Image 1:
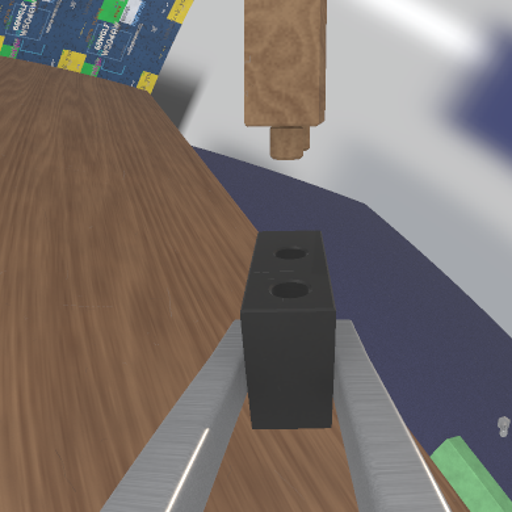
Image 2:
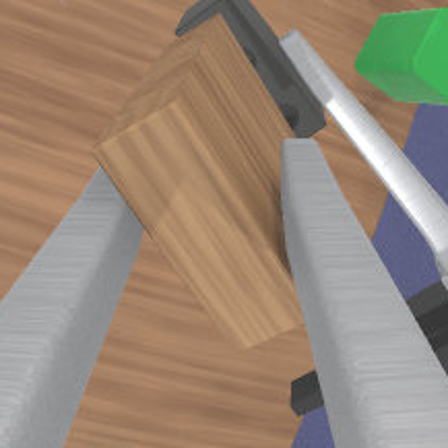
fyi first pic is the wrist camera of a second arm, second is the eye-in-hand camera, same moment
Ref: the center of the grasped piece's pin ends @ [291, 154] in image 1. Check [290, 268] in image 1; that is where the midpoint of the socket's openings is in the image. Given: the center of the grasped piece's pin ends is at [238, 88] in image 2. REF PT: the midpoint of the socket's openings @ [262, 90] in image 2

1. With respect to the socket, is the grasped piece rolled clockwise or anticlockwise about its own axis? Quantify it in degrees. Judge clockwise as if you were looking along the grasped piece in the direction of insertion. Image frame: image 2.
clockwise, 5.7°
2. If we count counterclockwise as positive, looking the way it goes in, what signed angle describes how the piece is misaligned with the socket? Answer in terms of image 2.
-5.7°
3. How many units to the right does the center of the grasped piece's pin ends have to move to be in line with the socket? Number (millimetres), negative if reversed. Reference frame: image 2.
5.4
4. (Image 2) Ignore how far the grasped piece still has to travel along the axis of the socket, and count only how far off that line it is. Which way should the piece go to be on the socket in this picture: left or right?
right
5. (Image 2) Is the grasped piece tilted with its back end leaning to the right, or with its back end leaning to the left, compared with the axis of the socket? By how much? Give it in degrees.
left, 1.3°
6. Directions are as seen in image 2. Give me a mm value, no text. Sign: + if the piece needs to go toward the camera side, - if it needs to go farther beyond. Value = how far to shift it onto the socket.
-7.4
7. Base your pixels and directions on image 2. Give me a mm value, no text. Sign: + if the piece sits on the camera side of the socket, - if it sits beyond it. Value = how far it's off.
7.4
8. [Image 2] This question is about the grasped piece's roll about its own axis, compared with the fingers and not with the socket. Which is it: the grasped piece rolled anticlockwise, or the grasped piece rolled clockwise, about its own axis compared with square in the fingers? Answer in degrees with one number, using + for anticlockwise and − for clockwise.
30.4
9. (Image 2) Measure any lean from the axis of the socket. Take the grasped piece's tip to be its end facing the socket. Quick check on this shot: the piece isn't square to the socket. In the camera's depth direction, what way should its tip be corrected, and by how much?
Toward the camera, 2.4°
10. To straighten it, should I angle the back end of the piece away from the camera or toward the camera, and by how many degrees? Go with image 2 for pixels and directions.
Away from the camera, 2.4 degrees
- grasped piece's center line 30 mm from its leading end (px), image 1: [292, 12]
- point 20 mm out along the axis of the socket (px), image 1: [289, 170]
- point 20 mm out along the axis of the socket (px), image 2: [262, 118]
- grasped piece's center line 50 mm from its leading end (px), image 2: [220, 178]
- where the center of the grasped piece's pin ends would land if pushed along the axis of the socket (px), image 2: [241, 61]
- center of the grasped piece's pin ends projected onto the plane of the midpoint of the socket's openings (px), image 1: [293, 252]
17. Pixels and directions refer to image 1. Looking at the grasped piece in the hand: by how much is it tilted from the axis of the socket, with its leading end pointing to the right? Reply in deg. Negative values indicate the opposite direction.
-0.5
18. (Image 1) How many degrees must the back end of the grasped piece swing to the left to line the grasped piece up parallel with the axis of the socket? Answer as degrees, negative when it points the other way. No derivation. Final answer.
0.5
